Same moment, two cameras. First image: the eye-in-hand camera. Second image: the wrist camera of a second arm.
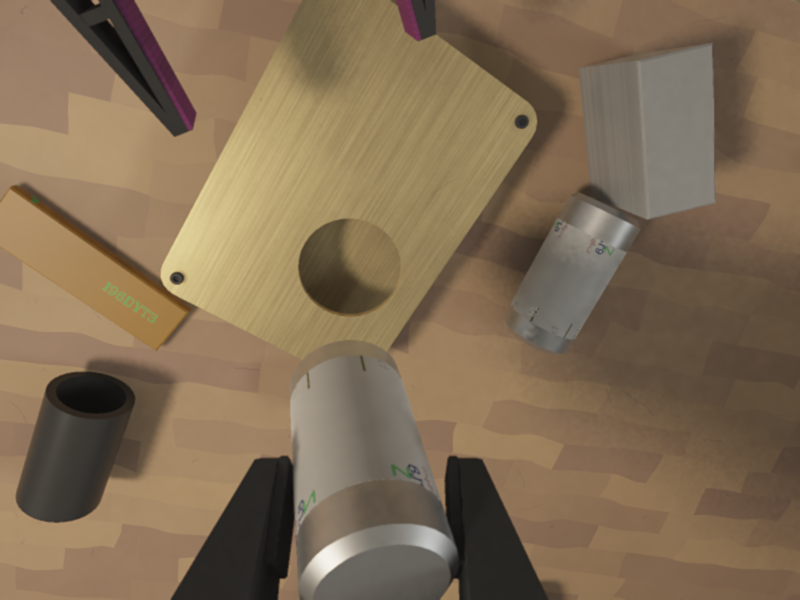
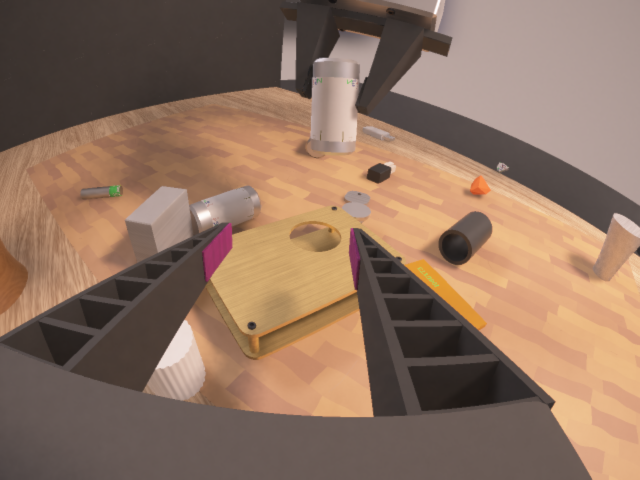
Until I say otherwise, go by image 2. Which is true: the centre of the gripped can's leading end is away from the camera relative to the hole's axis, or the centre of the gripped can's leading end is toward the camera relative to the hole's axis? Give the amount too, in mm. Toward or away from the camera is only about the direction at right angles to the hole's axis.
Away, 10.5 mm

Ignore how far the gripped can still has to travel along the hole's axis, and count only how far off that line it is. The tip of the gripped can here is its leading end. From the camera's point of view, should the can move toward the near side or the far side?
Toward the near side.

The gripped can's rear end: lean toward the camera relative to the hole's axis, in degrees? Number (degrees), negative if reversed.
-11

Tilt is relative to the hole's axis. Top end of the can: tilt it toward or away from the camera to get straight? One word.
toward

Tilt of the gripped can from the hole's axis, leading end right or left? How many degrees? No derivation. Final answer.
Right, 3°

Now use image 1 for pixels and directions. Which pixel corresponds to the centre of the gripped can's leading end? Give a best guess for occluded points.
[345, 380]

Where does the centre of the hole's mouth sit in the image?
[350, 269]

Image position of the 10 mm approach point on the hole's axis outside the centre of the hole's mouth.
[350, 278]

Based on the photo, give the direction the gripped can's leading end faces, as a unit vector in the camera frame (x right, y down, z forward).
[-0.21, -0.49, 0.85]

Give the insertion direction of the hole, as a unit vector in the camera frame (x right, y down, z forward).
[-0.09, -0.34, 0.94]

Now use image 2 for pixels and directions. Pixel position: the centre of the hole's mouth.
[315, 235]

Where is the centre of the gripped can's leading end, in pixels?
[332, 152]

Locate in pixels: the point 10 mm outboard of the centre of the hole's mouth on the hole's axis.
[316, 222]

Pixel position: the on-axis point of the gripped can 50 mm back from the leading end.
[336, 65]

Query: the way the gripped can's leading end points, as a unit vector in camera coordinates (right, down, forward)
[-0.04, 0.91, 0.42]

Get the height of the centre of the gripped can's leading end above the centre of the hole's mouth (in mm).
52.1 mm

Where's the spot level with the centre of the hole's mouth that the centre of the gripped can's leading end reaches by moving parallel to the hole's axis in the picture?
[324, 226]

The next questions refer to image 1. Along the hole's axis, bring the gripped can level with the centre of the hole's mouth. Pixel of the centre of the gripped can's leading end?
[347, 302]

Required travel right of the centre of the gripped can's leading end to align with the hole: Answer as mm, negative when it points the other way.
0.7

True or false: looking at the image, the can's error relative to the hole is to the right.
False
